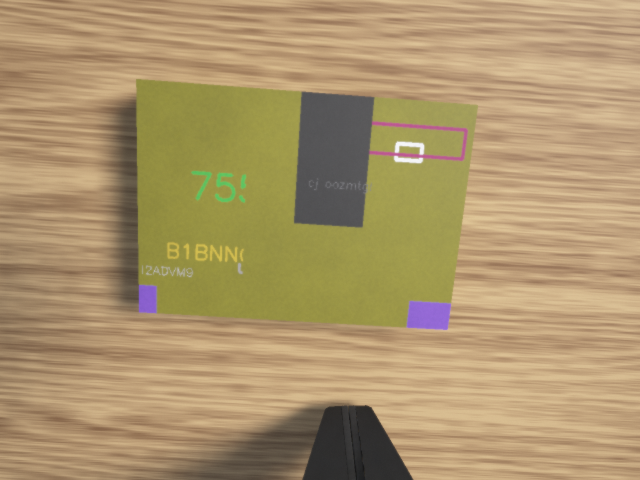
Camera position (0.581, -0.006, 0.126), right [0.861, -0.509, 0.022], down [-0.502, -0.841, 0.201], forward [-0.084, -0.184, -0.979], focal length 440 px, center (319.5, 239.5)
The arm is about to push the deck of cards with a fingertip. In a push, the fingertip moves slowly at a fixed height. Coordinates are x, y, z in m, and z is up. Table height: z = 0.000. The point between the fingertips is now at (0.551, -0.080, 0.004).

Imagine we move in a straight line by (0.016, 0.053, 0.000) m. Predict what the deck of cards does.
It slides along with almost no turn.

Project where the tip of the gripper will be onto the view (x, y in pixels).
(302, 239)

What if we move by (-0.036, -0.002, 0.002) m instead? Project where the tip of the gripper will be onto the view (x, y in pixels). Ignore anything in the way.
(249, 474)

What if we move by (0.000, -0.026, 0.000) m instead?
(387, 472)
